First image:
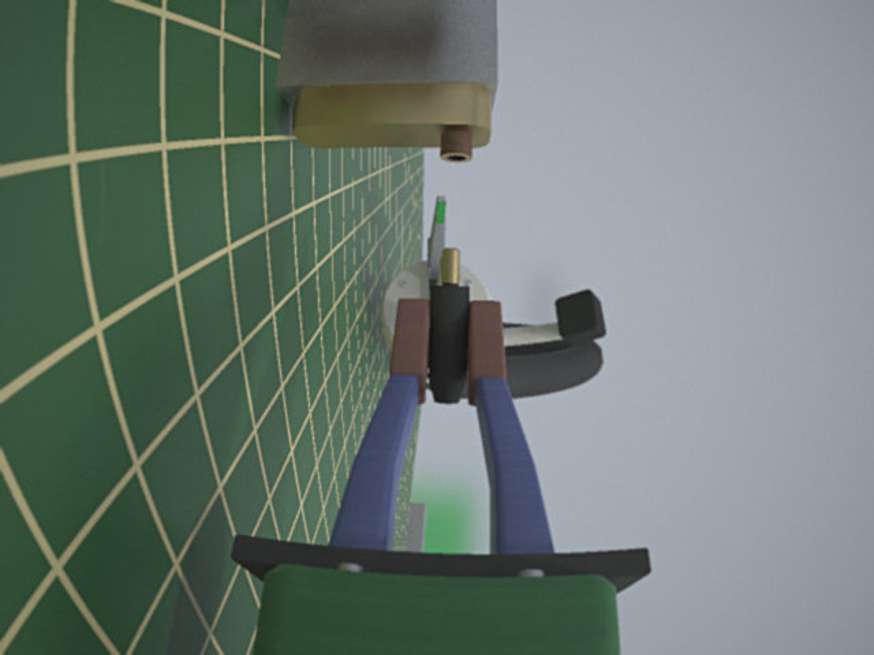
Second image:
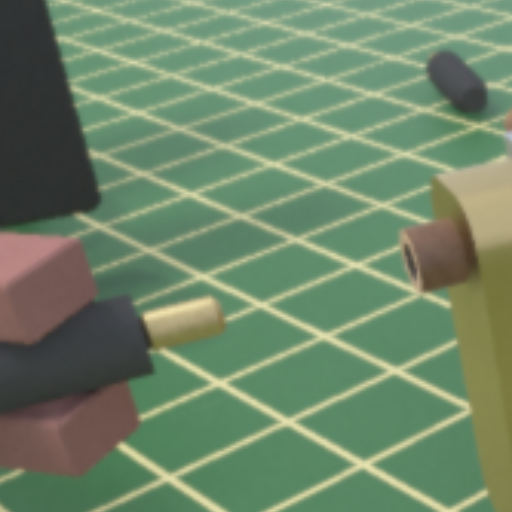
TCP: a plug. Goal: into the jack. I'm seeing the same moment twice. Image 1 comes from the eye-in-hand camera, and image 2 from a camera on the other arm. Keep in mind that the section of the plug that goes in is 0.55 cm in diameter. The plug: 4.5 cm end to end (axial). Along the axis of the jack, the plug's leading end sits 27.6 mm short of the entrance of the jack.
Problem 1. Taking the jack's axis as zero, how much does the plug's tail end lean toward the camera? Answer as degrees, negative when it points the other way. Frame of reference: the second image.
0
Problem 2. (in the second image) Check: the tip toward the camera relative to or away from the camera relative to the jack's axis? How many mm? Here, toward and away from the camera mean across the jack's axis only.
Away, 0.8 mm
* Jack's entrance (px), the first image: (456, 158)
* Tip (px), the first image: (451, 248)
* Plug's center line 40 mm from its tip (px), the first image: (447, 386)
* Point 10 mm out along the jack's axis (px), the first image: (455, 190)
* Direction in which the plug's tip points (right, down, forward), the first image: [0.03, -1.00, -0.04]
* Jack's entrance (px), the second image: (410, 262)
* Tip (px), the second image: (222, 313)
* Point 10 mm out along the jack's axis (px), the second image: (343, 278)
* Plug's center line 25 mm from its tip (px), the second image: (37, 360)
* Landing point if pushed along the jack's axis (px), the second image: (410, 266)
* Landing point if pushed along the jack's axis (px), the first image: (453, 157)
